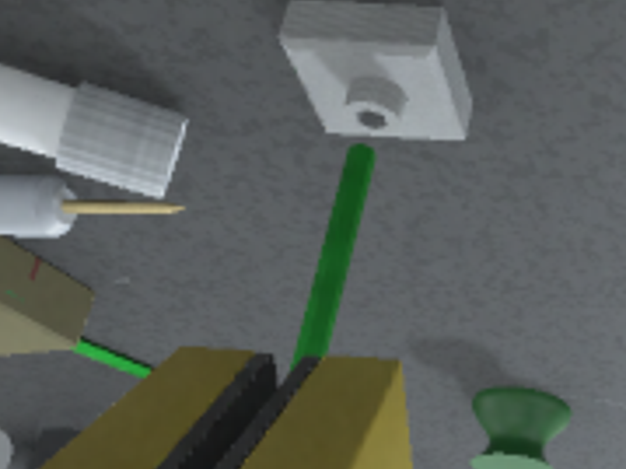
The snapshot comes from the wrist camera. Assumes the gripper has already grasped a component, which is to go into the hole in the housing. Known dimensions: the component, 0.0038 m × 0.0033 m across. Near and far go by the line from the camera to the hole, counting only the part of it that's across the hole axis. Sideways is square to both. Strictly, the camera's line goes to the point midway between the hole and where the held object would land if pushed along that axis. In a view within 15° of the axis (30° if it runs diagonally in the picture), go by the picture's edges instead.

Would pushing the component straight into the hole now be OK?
Yes. It's lined up and straight, so push it straight in.
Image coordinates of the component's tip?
(363, 149)
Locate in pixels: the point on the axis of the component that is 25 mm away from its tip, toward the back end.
(320, 314)
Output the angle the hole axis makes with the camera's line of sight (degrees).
57°
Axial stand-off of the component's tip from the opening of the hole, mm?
5.1 mm
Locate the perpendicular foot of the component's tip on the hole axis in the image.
(363, 150)
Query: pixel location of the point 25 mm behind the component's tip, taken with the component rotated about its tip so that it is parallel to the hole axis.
(321, 314)
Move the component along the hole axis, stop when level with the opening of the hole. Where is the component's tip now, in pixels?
(370, 118)
